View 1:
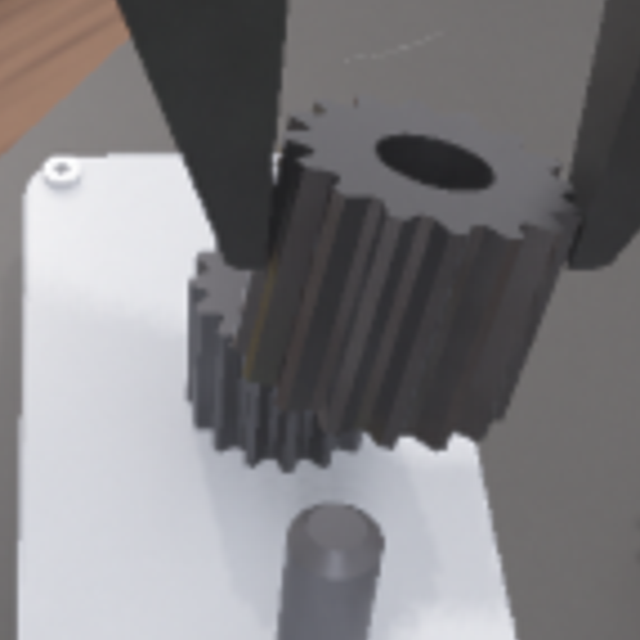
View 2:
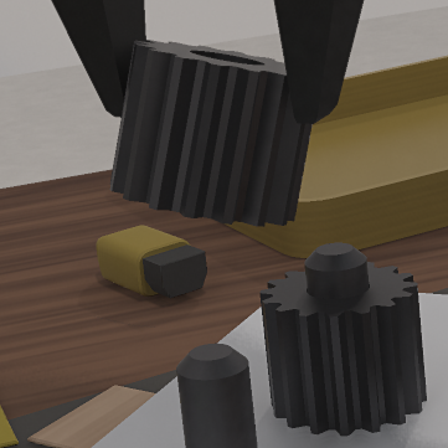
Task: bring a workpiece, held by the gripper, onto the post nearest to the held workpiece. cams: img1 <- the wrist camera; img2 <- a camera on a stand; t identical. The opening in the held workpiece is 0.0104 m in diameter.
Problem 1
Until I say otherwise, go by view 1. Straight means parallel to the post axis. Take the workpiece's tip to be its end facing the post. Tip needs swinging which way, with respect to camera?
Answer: Away from the camera.
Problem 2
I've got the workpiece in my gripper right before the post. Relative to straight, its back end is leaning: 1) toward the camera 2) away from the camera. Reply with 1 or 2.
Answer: 2
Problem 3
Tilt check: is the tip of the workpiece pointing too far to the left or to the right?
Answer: left
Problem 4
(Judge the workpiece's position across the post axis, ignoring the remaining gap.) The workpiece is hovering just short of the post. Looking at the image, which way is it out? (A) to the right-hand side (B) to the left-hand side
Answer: A
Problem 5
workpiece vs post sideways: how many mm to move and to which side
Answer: 0.9 mm, left
